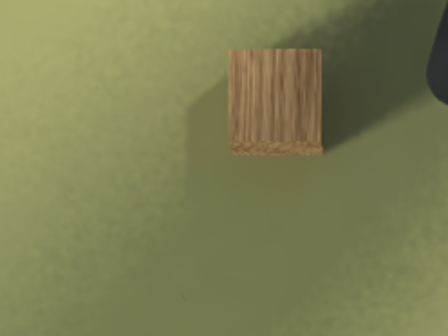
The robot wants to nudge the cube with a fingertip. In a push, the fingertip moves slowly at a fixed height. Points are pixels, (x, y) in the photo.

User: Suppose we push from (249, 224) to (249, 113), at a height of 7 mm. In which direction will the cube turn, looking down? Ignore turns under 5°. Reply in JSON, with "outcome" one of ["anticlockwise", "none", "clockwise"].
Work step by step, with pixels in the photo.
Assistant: In the photo, it goes mostly up.
The center of mass is at (276, 103). Projected to the push's height, it's at (277, 108).
The push's line passes left of the center of mass.
Pushing up, left of the center of mass, turns it clockwise.
Answer: {"outcome": "clockwise"}
